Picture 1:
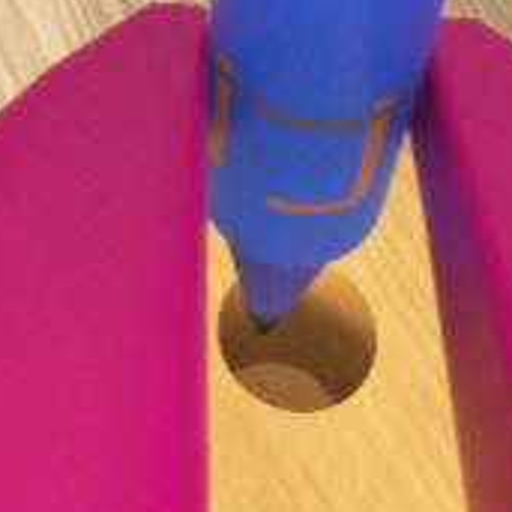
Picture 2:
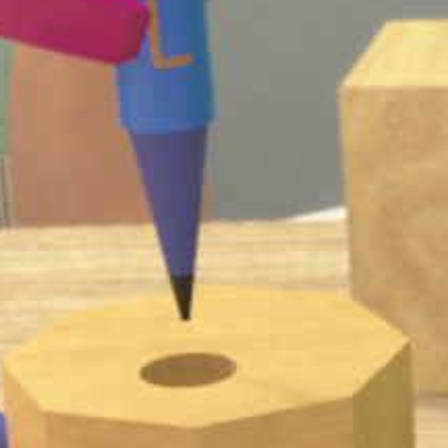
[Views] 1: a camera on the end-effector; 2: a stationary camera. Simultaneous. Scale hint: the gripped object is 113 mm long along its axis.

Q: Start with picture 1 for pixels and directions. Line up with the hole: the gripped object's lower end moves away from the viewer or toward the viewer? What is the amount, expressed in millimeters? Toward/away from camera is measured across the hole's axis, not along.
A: 3 mm away
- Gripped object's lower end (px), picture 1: (262, 327)
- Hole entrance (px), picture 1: (297, 332)
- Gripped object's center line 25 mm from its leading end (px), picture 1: (283, 216)
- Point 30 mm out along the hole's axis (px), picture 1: (327, 199)
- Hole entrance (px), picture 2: (188, 370)
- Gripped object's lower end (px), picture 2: (185, 320)
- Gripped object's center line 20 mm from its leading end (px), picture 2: (174, 197)
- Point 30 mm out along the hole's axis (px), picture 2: (173, 185)
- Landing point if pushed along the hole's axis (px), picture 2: (189, 360)
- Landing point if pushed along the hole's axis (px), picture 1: (257, 353)

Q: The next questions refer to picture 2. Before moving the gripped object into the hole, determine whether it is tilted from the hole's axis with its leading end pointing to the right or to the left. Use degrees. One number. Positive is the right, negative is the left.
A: 1
